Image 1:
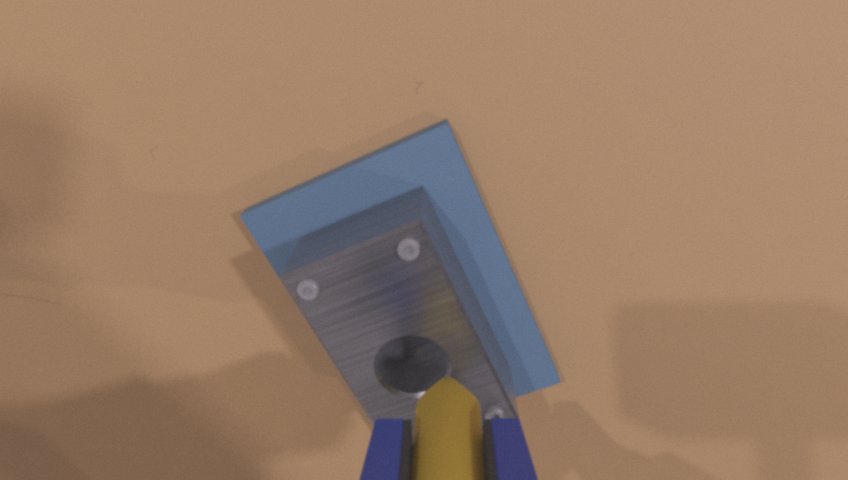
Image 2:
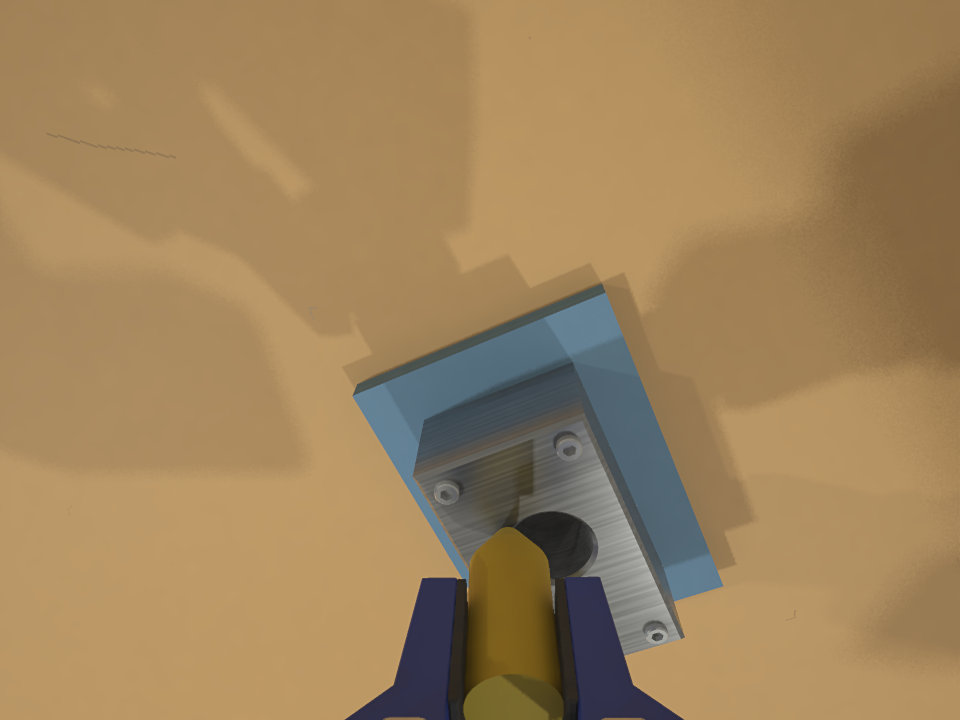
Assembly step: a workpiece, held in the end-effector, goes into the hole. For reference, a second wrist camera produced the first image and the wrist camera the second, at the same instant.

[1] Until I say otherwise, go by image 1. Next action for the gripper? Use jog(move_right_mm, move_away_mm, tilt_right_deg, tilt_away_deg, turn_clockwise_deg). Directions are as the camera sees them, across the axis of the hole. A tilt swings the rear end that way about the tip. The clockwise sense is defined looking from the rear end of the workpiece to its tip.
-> jog(-9.5, -4.3, 1, 0, 0)
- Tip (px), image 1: [447, 385]
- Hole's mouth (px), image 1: [412, 367]
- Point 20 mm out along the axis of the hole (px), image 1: [408, 422]
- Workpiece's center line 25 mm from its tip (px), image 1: [448, 458]
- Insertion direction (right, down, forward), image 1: [0.03, -0.42, 0.91]
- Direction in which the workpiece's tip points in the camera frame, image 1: [0.04, -0.42, 0.91]
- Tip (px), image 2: [508, 537]
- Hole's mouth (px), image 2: [550, 549]
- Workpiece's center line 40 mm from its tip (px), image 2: [513, 701]
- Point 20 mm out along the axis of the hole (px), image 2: [557, 620]
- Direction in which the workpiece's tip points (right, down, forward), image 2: [0.01, -0.42, 0.91]
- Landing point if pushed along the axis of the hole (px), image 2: [507, 532]
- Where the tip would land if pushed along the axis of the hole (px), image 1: [447, 381]
